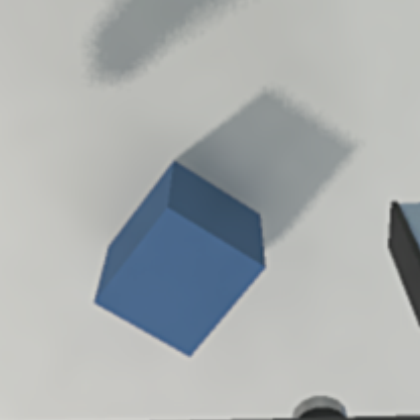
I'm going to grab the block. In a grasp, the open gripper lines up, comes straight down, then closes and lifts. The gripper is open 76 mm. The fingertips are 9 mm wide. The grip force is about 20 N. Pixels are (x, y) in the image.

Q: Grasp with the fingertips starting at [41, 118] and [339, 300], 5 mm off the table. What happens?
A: It's held firmly, and lifts cleanly.
